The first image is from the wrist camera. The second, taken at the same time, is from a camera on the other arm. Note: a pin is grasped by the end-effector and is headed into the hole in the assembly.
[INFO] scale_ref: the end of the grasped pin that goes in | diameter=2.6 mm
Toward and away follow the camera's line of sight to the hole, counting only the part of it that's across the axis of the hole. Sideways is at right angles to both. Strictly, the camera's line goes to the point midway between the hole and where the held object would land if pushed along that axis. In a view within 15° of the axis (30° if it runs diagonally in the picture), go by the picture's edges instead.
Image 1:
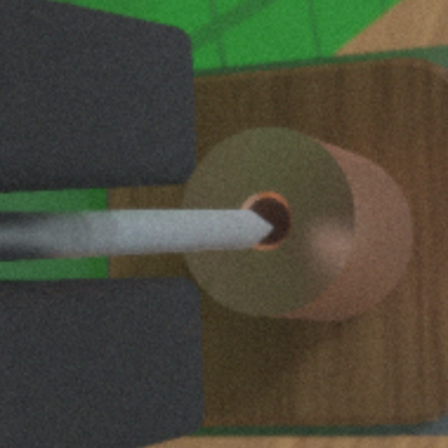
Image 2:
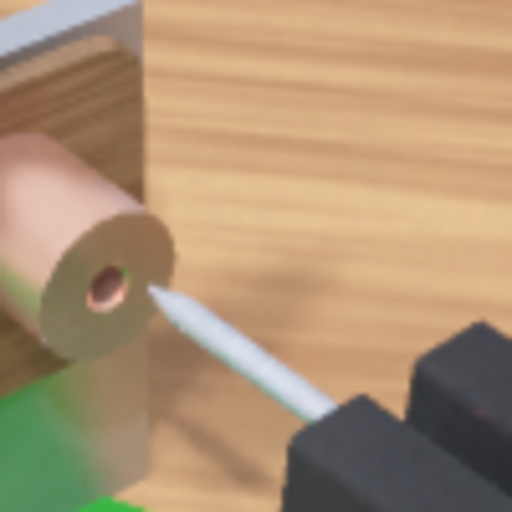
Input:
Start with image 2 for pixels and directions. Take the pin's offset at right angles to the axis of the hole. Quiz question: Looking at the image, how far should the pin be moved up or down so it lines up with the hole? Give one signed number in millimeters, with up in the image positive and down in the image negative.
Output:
-2 mm
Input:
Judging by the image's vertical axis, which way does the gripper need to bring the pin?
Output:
Down
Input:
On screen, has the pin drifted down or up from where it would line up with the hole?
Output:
Up
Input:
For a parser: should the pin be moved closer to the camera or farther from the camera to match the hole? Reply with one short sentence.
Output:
It should be moved farther from the camera.
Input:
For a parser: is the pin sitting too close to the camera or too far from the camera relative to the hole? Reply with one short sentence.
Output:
It is too close to the camera.
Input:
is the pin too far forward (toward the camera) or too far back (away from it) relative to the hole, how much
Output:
too far forward, 1 mm
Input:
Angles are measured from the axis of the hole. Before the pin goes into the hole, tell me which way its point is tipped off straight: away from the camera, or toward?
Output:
Toward
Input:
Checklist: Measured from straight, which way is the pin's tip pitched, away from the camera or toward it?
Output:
The tip is pitched 7° toward the camera.
